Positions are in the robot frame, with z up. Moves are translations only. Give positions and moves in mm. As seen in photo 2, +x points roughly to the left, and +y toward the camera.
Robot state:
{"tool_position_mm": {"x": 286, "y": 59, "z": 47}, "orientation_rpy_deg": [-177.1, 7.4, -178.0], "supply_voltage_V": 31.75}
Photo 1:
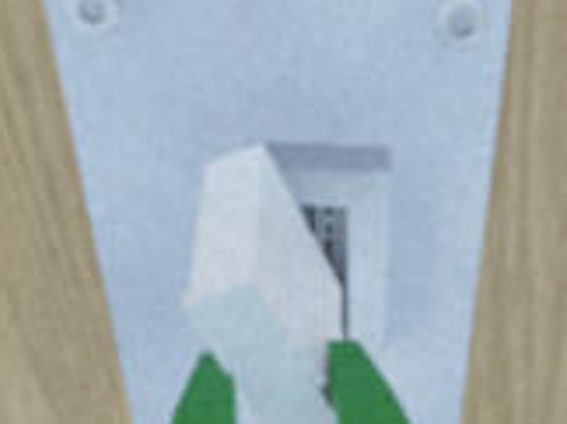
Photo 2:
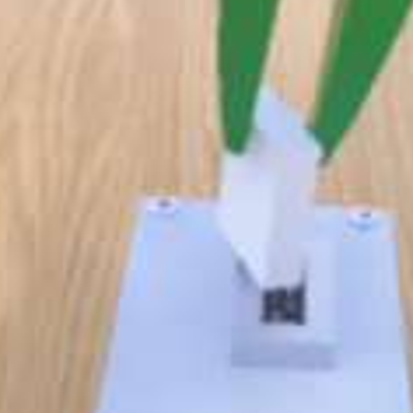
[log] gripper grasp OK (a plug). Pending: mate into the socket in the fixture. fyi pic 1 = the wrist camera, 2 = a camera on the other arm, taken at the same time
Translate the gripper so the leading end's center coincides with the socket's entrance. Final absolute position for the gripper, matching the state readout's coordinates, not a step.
{"x": 281, "y": 68, "z": 46}
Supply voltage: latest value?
31.75 V
